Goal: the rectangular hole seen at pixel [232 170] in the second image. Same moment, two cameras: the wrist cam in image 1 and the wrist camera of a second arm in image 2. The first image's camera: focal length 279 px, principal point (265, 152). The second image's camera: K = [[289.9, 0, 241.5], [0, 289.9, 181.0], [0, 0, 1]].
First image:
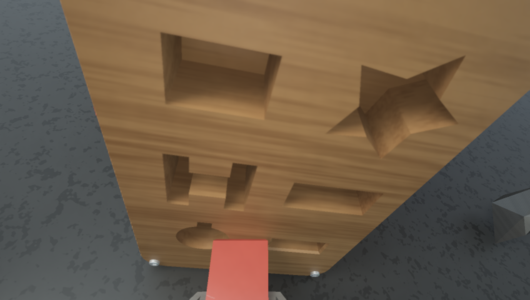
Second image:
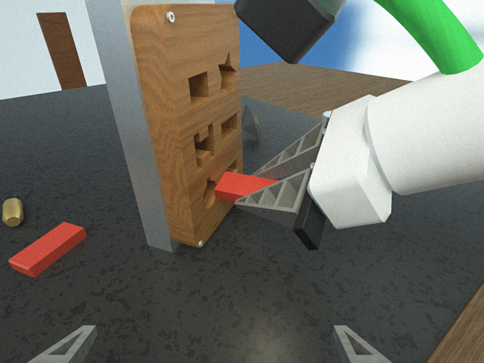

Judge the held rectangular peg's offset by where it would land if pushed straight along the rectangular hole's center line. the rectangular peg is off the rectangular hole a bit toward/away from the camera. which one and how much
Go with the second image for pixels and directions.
toward, 20 mm

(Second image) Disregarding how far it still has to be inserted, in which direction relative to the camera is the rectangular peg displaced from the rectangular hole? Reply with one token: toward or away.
toward

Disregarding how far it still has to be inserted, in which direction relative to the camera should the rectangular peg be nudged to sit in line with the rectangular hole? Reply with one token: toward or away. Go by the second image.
away

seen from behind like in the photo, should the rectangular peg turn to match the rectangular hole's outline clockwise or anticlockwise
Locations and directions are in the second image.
clockwise

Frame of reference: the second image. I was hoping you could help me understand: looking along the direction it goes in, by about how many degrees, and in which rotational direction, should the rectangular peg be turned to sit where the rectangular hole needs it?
12.0° clockwise

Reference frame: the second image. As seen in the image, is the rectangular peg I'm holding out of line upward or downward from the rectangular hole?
downward
